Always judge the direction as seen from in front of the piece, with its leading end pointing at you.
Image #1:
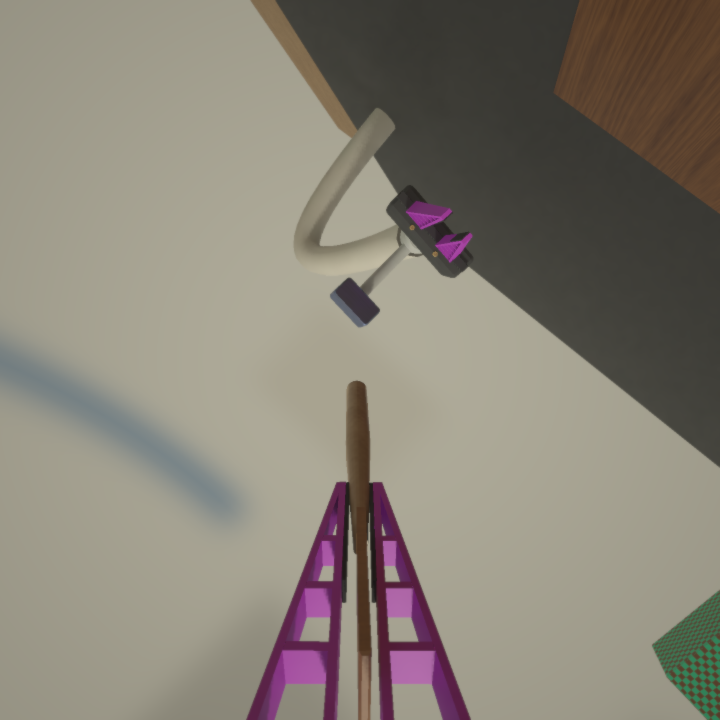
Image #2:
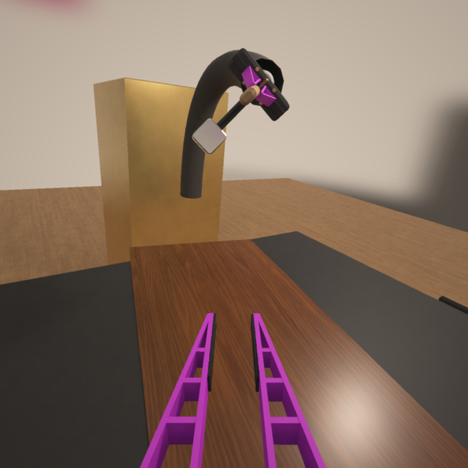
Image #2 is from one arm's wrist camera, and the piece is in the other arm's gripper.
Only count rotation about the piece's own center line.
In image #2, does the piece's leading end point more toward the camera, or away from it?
Toward

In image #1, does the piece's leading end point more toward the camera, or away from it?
Away
